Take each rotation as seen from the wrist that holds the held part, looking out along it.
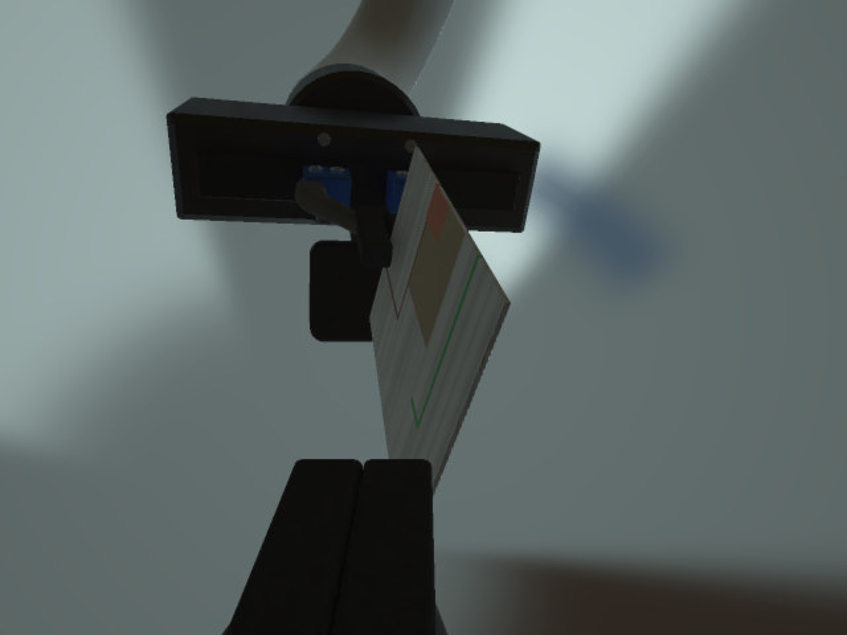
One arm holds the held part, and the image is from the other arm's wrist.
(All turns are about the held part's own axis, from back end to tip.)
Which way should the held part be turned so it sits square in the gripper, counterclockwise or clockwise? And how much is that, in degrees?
Clockwise, 9°
